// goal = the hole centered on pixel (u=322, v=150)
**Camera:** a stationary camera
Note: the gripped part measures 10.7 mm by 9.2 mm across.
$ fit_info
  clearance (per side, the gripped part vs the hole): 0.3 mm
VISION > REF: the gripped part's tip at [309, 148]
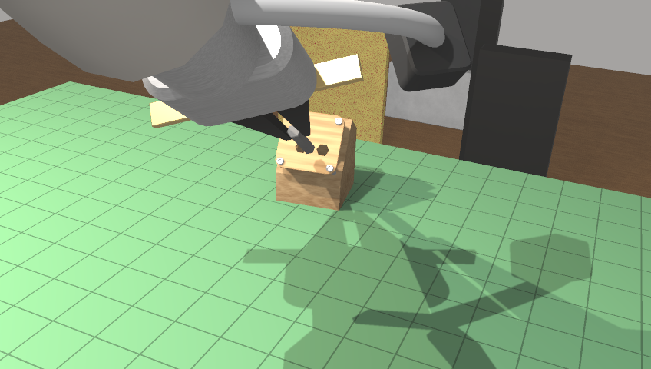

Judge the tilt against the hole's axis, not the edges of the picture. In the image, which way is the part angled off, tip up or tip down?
Tip up

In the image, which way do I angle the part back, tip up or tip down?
Tip down

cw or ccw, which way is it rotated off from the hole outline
ccw

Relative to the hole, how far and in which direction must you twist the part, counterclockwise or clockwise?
Twist it 20.0° clockwise.

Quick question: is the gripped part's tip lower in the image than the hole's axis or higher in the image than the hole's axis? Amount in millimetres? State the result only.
Lower, 3.3 mm

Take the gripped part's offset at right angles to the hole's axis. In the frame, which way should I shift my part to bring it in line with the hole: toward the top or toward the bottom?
top

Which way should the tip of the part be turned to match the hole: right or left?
Right

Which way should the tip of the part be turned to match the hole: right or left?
Right

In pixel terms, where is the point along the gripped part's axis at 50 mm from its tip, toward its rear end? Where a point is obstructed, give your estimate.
[297, 135]

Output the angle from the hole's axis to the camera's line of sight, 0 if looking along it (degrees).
18.0°

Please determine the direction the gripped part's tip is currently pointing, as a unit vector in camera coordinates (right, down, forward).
[0.16, 0.15, 0.98]

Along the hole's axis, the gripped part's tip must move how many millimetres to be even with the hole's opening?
Hard to tell from this far: about 4 to 60 mm. A closer look would settle it.

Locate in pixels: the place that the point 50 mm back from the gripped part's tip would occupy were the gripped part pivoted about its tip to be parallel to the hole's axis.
[294, 132]

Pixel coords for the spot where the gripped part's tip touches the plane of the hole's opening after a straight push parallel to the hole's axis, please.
[314, 154]

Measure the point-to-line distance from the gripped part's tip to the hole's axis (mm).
8.1 mm
